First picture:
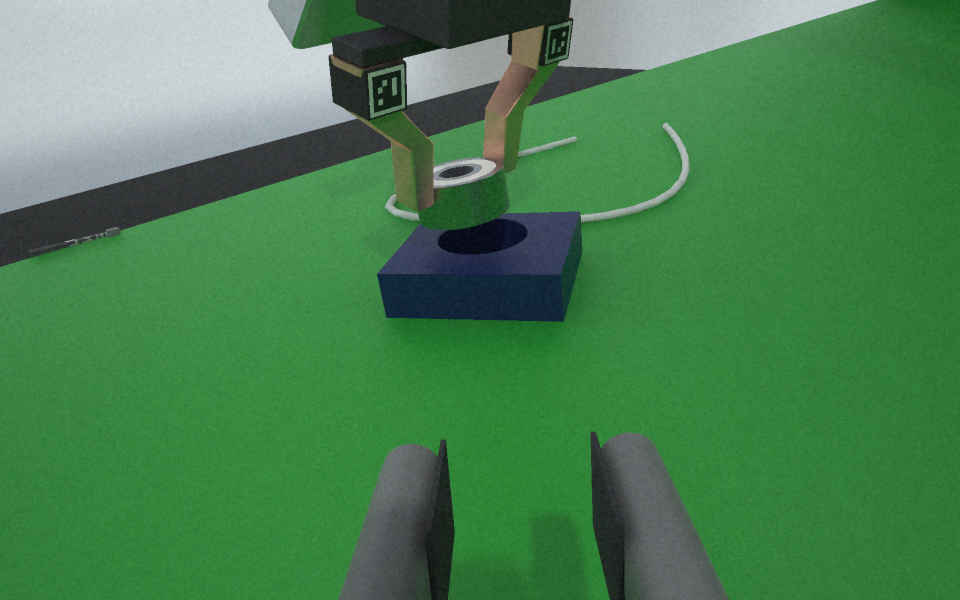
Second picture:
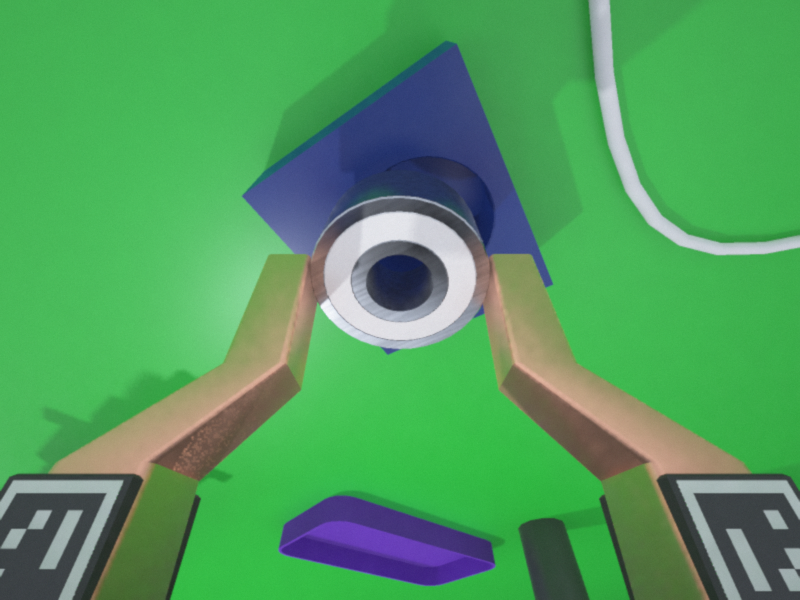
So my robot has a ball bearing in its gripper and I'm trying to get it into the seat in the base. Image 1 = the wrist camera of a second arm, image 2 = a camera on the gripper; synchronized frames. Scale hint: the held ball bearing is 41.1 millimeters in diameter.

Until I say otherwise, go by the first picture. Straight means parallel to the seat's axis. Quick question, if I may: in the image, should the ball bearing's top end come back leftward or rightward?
It should come back 3° rightward.
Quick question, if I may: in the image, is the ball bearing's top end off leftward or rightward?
It is off 3° leftward.
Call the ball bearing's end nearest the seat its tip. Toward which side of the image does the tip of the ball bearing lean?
Right
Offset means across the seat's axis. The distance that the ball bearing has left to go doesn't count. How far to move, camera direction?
4.1 mm away from the camera.
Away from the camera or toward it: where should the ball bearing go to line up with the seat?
Away from it
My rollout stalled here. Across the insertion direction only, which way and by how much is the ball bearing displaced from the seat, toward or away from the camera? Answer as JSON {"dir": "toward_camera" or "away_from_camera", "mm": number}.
{"dir": "toward_camera", "mm": 4.1}
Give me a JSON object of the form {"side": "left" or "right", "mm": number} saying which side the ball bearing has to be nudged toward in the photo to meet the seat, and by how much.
{"side": "right", "mm": 6.7}
